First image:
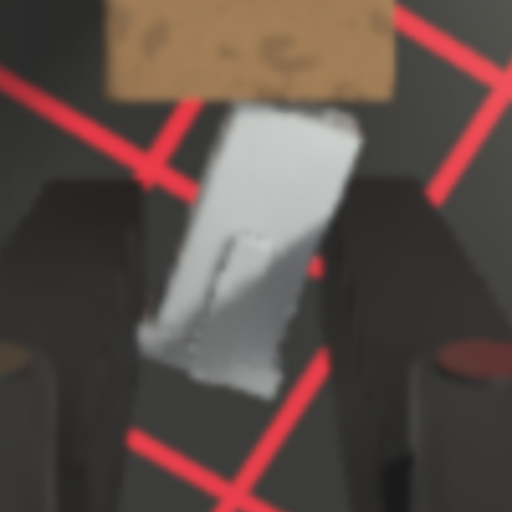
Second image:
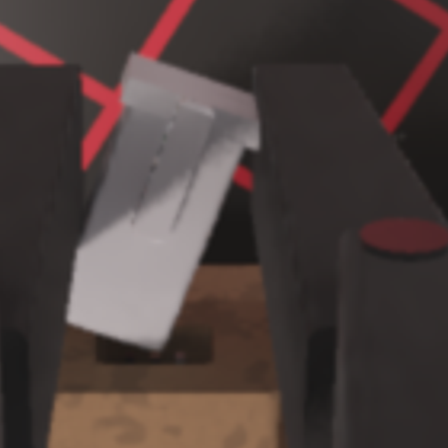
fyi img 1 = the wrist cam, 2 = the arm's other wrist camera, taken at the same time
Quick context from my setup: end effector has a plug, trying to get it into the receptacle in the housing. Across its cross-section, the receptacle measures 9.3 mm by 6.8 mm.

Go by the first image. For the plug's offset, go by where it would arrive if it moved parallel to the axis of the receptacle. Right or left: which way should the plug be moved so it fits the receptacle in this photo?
left
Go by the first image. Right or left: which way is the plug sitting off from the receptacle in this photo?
right
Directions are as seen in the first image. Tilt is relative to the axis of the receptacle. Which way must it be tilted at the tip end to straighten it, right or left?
left
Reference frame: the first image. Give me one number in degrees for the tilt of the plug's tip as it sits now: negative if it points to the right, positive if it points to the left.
-20°
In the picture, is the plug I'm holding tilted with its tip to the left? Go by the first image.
No
